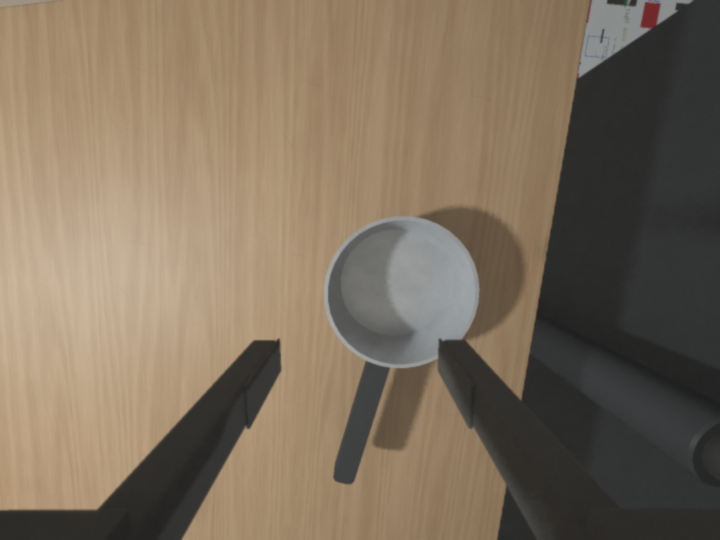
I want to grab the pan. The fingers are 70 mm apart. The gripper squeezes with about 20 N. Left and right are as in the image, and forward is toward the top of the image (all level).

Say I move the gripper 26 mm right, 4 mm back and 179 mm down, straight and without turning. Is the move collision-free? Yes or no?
No

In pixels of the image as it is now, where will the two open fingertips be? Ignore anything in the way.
(350, 284) and (417, 284)
